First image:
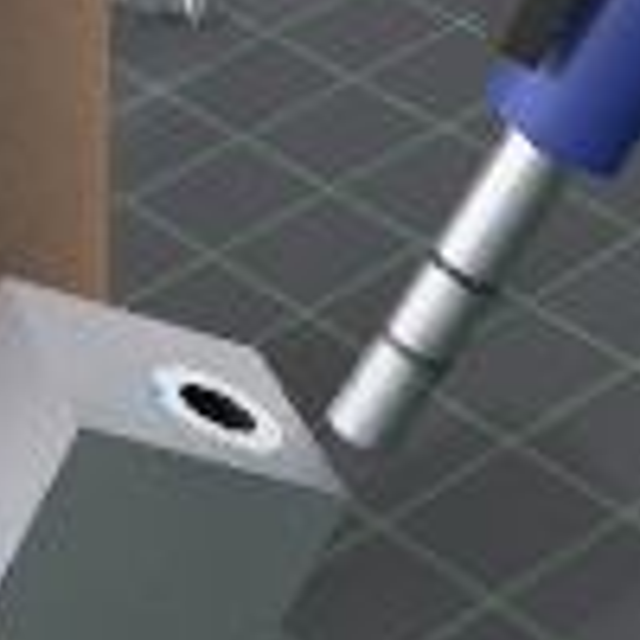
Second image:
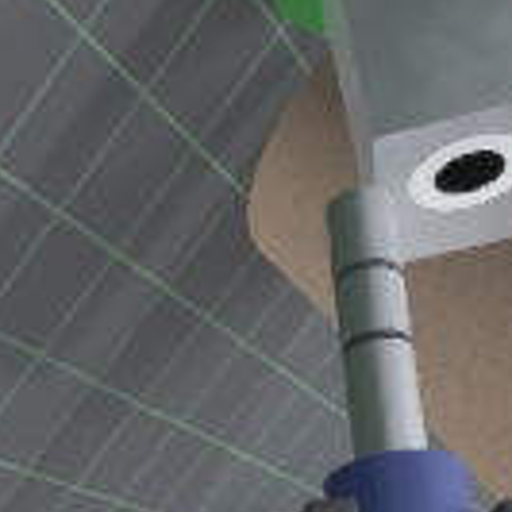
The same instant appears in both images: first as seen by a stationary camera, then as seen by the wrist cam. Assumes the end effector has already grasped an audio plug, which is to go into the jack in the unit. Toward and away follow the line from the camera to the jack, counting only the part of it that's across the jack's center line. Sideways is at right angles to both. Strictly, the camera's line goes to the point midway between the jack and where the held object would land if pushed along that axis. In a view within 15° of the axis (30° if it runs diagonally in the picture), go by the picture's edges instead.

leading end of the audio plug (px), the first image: (355, 440)
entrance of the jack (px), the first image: (218, 409)
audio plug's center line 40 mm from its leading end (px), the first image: (619, 27)
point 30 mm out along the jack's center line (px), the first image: (389, 87)
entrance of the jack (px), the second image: (469, 172)
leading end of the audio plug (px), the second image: (357, 199)
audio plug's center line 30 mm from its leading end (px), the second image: (393, 478)
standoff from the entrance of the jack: 2.0 mm
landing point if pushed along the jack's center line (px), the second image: (353, 182)
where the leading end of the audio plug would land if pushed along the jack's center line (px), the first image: (344, 461)
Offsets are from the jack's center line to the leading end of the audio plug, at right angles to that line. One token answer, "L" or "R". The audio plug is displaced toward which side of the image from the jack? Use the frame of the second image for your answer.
L
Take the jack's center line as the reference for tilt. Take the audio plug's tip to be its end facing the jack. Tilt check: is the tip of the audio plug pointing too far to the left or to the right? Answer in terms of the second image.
right
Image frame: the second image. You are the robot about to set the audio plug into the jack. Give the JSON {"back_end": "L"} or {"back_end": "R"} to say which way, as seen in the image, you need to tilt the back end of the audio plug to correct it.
{"back_end": "R"}
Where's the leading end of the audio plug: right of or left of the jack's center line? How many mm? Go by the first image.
right, 10.8 mm
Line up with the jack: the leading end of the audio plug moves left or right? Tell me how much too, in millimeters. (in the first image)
left, 10.8 mm
